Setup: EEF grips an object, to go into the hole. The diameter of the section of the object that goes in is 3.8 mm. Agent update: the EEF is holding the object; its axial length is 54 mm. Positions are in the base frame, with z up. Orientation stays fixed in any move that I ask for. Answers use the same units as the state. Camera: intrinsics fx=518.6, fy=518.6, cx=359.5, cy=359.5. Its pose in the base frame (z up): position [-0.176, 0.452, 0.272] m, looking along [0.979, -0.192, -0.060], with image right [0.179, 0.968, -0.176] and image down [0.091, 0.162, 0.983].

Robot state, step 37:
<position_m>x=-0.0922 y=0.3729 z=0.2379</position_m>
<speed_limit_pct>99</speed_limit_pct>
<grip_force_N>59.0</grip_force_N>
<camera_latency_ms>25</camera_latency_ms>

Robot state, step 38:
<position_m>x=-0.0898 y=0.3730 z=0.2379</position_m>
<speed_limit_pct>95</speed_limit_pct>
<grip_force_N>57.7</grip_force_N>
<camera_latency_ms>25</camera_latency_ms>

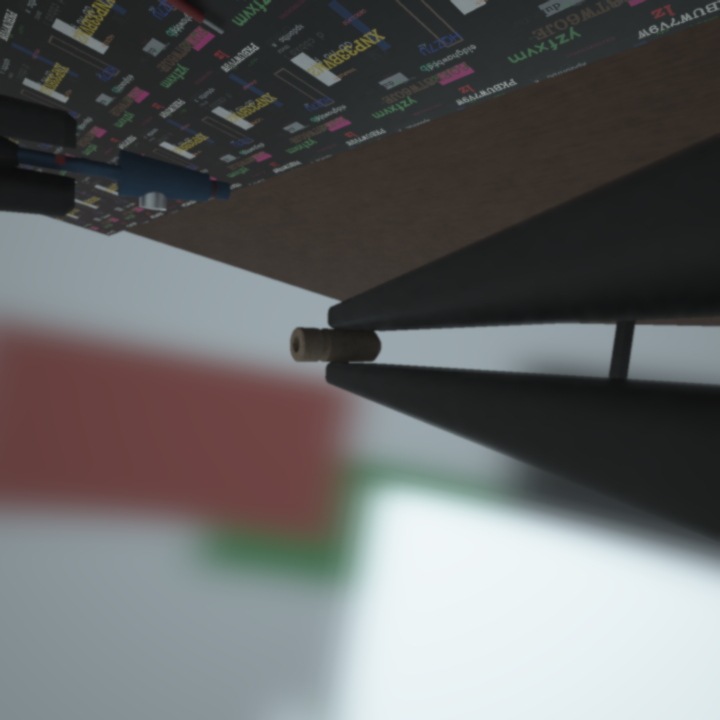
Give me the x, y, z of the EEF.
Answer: x=-0.0898 y=0.3730 z=0.2379
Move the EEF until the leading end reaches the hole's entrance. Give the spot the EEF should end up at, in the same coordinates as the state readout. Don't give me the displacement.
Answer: x=-0.0705 y=0.3887 z=0.2678
